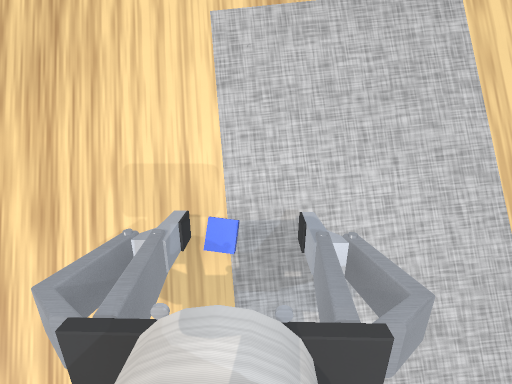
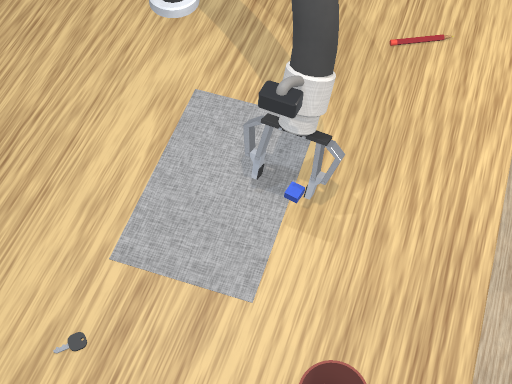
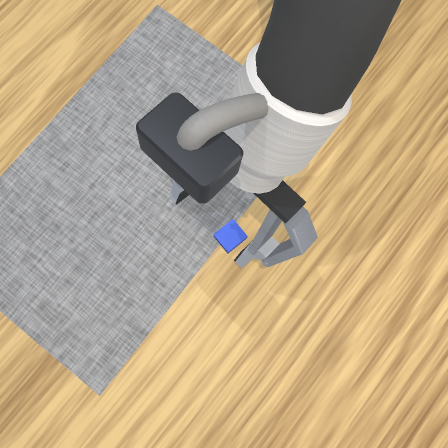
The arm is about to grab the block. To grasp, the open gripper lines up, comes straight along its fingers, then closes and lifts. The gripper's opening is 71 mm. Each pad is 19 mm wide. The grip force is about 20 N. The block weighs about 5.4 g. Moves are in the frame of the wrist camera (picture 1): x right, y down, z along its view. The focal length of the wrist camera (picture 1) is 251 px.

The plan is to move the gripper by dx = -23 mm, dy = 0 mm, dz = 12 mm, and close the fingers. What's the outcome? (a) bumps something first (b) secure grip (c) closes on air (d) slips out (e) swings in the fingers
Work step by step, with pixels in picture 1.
Open fingertips: (161, 221) and (262, 222)
Their height above the table: 11 mm
Way in: clear.
The fingers overlap it by 5 mm from their tips.
Width at the pads: 21 mm
Once gripped, the pads press on it head-on.
Weight: about 5.4 g
Center of mass: (222, 234)
The pads can hold that.
Answer: b

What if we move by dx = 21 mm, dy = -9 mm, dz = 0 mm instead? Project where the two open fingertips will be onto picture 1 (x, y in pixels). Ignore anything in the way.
(222, 210) and (331, 211)

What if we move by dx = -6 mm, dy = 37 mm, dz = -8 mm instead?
(178, 285) and (291, 287)

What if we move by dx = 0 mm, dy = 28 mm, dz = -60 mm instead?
(152, 309) and (323, 313)
